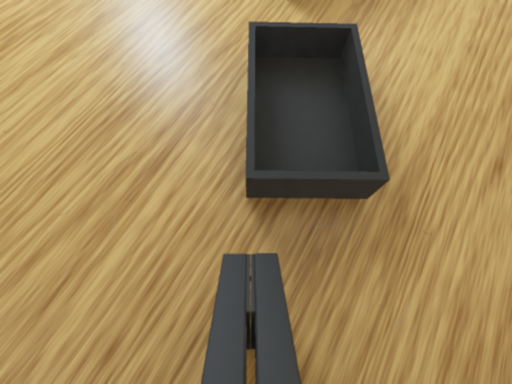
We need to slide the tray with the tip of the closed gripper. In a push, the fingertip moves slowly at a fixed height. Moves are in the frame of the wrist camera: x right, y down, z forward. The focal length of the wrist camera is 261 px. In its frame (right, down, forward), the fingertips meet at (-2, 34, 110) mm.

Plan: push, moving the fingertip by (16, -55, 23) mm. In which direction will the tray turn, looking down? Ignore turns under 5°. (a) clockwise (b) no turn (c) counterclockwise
b

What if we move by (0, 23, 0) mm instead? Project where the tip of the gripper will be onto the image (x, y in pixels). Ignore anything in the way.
(251, 326)

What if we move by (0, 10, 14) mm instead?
(251, 284)

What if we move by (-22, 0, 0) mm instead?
(199, 272)

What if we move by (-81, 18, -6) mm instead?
(48, 322)

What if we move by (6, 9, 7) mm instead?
(263, 288)
